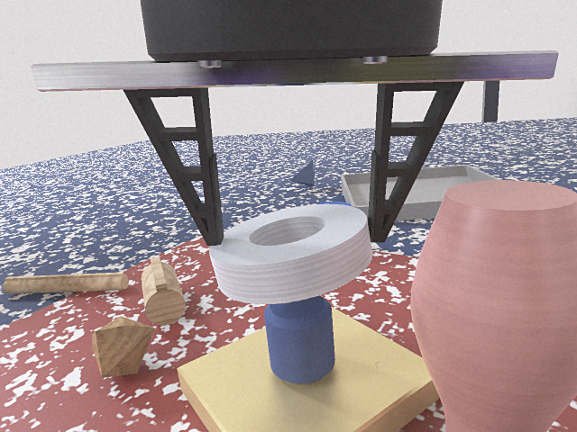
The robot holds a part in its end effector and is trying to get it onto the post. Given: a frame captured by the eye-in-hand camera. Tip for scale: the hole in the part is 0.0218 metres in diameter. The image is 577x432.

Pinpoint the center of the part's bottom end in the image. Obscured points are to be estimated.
[294, 263]

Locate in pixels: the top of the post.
[297, 304]

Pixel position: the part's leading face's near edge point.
[298, 301]

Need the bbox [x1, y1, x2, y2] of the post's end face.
[270, 291, 324, 319]

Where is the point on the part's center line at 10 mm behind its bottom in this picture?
[287, 231]

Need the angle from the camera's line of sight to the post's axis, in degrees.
60 degrees

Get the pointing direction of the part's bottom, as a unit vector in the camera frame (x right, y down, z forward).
[0.21, 0.94, 0.28]

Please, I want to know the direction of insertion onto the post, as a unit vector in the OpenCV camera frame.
[0.09, 0.95, 0.29]

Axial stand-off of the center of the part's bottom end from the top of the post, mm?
14 mm

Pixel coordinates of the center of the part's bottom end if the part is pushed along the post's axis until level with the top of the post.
[298, 306]

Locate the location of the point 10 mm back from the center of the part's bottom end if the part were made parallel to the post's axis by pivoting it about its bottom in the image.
[291, 231]

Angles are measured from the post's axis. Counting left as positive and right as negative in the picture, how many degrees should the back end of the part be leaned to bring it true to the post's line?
-7°

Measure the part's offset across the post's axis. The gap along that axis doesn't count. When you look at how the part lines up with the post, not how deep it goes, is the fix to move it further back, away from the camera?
Yes

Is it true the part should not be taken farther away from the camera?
No
